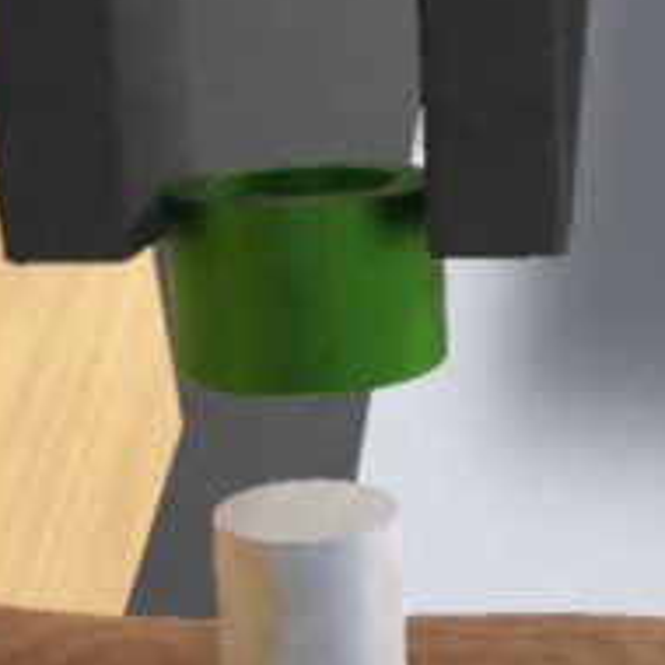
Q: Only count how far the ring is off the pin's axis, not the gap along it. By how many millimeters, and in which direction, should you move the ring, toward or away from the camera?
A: 4.5 mm toward the camera
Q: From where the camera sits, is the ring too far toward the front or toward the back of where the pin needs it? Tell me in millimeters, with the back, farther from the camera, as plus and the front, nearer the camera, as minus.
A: +4.5 mm
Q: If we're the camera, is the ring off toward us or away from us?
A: away from us
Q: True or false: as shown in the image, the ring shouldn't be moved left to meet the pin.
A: False
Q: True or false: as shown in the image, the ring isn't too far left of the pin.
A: True
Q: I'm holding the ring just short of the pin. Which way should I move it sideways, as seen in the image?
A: Left.
